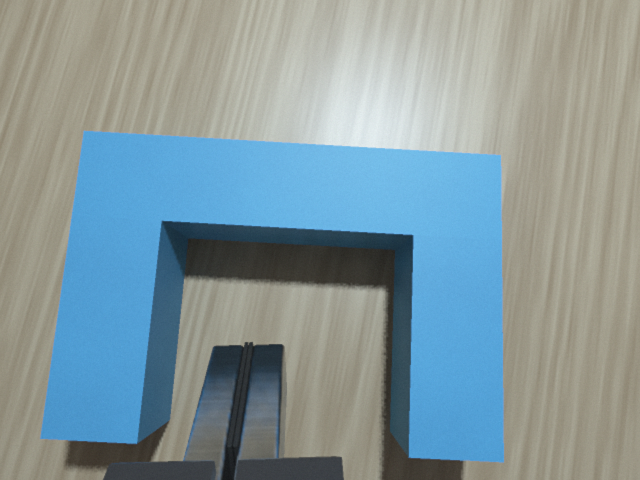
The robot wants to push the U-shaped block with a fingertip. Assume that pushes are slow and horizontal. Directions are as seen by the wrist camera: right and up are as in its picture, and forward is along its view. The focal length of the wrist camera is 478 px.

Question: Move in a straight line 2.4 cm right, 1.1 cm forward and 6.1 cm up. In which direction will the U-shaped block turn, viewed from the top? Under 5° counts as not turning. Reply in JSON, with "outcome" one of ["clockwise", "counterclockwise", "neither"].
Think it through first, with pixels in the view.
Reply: The push goes from (251, 365) to (347, 127).
In the view, it goes mostly up.
The center of mass is at (288, 263).
The push's line passes through the center of mass.
Pushing up, through the center of mass, slides it with almost no turn.
Answer: {"outcome": "neither"}
